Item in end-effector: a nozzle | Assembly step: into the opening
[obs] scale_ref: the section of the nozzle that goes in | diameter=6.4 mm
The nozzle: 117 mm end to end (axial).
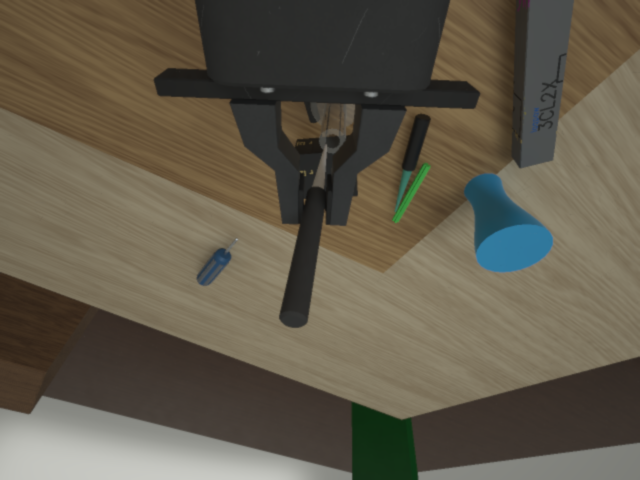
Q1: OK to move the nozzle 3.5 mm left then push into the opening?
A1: Not yet. That move goes the wrong way. Swing the nozzle's back end 2 degrees right, pivoting on its tip. Move the nozzle 3.5 mm right. Then slide it straight in.
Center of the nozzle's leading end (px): (326, 145)
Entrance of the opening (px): (332, 141)
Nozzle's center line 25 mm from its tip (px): (321, 168)
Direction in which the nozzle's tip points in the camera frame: [0.11, -0.70, 0.70]
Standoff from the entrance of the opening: 5.2 mm
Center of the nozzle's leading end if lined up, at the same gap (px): (332, 145)
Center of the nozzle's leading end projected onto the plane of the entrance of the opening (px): (326, 141)
